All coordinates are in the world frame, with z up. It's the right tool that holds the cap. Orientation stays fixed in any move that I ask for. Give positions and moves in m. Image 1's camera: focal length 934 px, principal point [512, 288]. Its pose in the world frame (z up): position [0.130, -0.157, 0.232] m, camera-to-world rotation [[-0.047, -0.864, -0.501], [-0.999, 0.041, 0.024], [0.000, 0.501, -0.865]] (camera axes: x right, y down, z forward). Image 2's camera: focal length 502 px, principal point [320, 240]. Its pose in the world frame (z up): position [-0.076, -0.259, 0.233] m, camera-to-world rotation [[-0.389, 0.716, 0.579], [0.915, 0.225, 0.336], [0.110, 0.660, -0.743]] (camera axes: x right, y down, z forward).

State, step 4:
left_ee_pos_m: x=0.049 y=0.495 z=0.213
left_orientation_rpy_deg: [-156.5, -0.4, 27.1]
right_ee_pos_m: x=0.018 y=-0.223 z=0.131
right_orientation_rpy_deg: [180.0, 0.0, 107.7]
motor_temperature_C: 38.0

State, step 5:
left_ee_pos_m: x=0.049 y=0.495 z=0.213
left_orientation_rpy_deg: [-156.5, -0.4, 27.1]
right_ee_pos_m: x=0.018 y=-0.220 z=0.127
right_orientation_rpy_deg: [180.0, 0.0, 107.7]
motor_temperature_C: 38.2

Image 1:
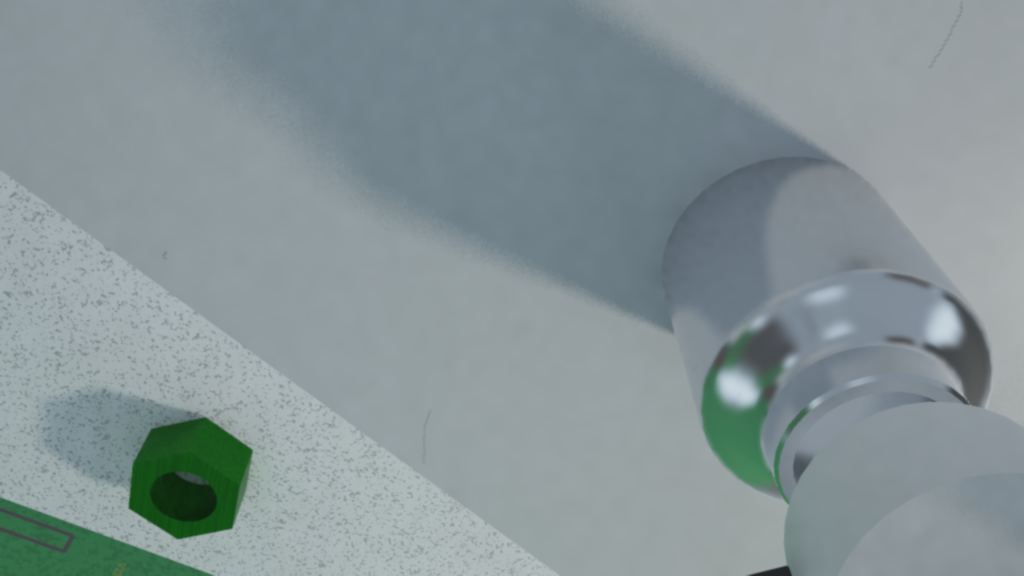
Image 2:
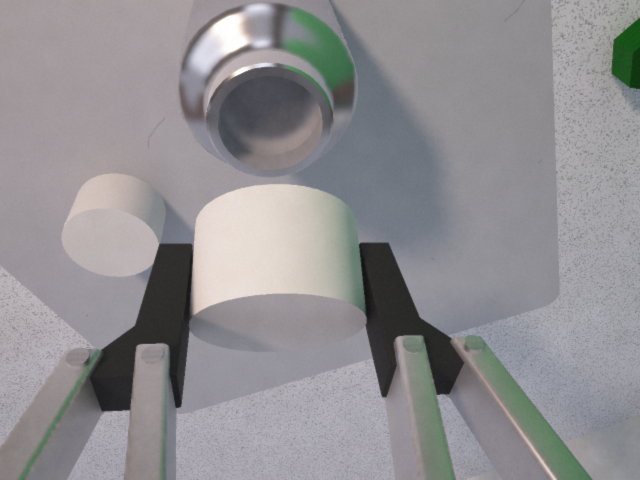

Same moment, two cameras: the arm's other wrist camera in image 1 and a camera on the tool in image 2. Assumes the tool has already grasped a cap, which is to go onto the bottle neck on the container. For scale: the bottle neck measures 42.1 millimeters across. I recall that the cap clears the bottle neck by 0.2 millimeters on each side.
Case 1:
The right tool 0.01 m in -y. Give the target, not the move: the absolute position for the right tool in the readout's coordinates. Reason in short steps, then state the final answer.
Now at x=0.018 y=-0.220 z=0.127
Move by x=0.000 y=-0.010 z=0.000
x: 0.018 + 0.000 = 0.018
y: -0.220 - 0.010 = -0.230
z: 0.127 + 0.000 = 0.127
=> x=0.018 y=-0.230 z=0.127
